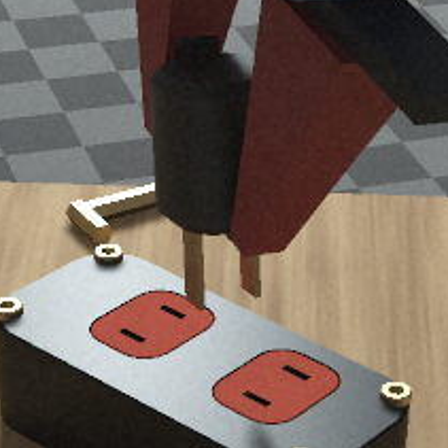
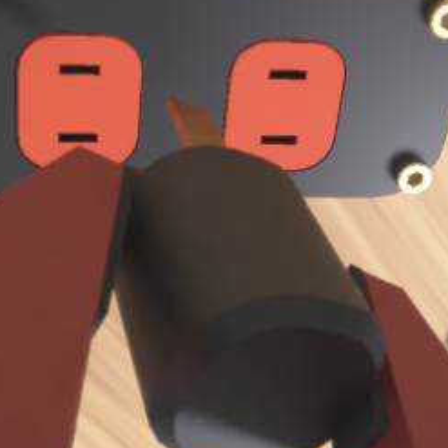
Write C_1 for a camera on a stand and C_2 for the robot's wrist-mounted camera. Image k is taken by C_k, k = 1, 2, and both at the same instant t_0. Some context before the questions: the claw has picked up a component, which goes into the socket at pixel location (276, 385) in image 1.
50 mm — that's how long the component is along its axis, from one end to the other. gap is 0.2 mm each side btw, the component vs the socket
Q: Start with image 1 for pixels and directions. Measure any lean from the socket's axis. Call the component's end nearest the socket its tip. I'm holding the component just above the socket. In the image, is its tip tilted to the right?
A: Yes
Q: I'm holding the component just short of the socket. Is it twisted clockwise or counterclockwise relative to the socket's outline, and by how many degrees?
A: Clockwise, 22.4 degrees.
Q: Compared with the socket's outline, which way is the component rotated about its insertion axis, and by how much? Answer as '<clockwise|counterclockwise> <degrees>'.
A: clockwise 22.4
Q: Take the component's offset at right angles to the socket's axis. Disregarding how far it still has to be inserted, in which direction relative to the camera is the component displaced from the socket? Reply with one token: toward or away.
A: away
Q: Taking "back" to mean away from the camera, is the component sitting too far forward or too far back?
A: too far back
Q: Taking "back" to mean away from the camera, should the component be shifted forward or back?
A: forward
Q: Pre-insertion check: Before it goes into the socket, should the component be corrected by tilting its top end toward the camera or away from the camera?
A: Its top end should be tilted 8.8° toward the camera.
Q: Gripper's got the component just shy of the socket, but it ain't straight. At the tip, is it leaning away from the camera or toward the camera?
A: Toward
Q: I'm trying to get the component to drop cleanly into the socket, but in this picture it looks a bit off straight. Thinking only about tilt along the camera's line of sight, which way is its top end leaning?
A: Away from the camera
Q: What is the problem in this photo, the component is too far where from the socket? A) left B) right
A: A
